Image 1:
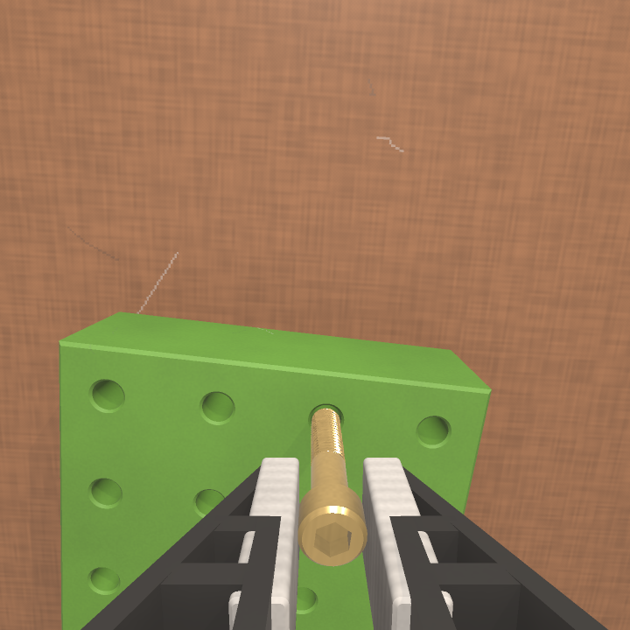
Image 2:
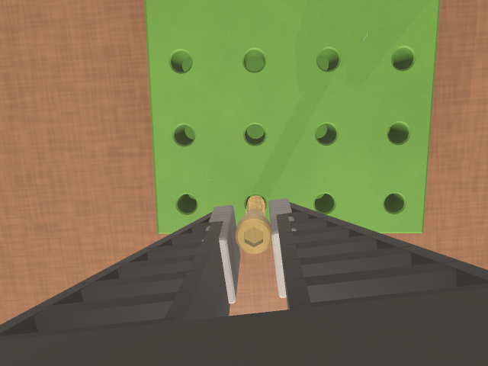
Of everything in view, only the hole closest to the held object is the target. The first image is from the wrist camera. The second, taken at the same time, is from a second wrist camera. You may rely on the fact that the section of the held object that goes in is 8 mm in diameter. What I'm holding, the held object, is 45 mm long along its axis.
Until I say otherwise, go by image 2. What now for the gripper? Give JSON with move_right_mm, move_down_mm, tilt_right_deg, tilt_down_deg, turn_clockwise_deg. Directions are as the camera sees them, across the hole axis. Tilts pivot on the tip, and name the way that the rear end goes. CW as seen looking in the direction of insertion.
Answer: {"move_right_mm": -0.1, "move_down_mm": 0.0, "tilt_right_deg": 0, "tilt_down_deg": 0, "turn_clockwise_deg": 0}
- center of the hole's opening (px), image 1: (326, 420)
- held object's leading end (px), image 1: (325, 420)
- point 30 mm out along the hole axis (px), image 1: (329, 485)
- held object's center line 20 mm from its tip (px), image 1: (327, 460)
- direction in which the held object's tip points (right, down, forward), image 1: [0.00, -0.22, 0.98]
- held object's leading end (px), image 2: (255, 203)
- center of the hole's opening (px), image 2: (255, 203)
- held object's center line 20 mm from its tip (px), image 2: (255, 216)
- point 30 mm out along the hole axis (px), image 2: (254, 223)
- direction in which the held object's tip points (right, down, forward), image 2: [0.03, -0.20, 0.98]
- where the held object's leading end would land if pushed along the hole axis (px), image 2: (255, 203)
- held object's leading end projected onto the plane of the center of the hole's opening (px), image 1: (325, 420)
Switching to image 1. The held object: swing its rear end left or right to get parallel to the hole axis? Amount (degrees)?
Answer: 0 deg
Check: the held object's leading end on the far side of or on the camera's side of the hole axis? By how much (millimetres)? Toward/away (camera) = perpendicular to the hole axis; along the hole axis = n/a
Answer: 0.0 mm
